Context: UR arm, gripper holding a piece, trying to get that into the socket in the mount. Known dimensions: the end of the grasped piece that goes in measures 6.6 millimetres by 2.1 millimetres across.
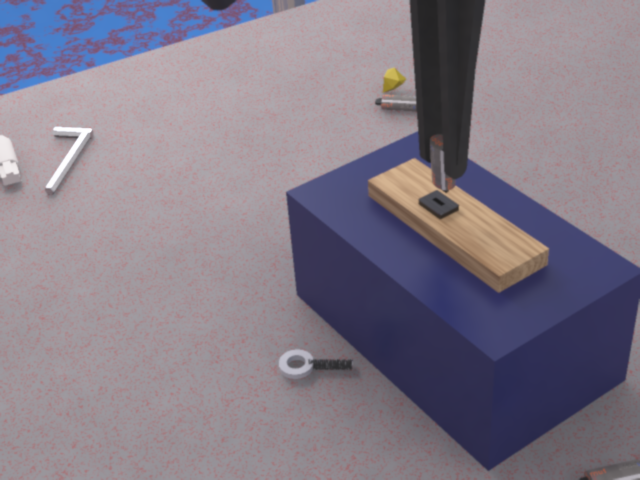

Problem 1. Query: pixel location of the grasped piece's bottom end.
x=443, y=190

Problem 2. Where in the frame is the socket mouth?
x=438, y=201

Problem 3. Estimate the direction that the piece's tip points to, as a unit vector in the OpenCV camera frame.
[0.12, 0.69, 0.71]

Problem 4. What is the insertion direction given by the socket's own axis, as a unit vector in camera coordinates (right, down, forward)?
[0.06, 0.78, 0.62]

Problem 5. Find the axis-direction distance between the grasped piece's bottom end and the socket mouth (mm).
9 mm

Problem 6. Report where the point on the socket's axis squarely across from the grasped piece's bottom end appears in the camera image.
x=438, y=186

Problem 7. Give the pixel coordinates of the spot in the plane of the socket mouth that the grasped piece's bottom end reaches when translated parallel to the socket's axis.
x=443, y=206

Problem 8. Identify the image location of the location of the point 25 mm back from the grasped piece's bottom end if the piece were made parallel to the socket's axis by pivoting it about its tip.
x=444, y=146

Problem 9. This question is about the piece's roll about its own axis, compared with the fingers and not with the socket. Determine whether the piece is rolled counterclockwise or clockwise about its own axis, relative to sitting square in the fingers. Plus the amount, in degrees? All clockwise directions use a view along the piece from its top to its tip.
Can't tell exactly from this view: probably between 4° clockwise and 25° counterclockwise. A closer look or another angle would help.

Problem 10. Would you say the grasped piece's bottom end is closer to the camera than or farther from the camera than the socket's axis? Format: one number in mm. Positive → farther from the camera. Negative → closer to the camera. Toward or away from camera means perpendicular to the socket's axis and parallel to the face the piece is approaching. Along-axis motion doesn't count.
-4

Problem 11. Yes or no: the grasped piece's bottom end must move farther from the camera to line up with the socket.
Yes

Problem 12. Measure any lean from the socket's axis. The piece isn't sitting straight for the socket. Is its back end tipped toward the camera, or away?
Toward

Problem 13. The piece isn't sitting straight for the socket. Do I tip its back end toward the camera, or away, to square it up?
Away

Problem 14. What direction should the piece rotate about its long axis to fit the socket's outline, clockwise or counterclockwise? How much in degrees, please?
Can't tell exactly from this view: probably between 17° clockwise and 13° counterclockwise. I'd look again from closer, or from another side.
